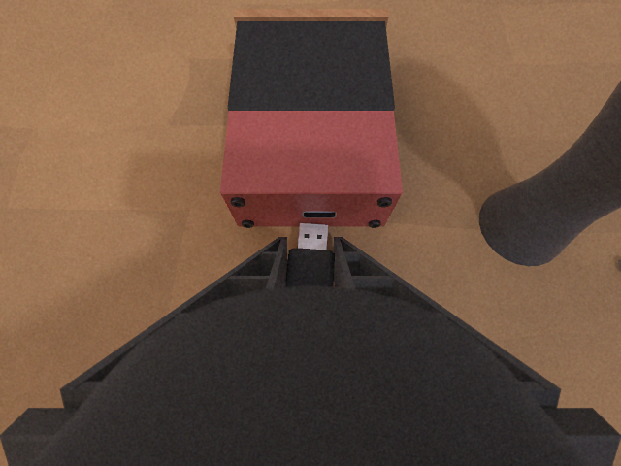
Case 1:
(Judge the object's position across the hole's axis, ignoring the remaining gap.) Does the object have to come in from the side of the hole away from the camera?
Yes
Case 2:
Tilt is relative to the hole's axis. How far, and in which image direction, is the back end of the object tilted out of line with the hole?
4.3° to the left
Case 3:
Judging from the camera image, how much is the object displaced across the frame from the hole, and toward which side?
2 mm toward the left
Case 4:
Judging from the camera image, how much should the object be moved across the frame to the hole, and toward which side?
2 mm toward the right
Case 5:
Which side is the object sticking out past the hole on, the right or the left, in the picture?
left
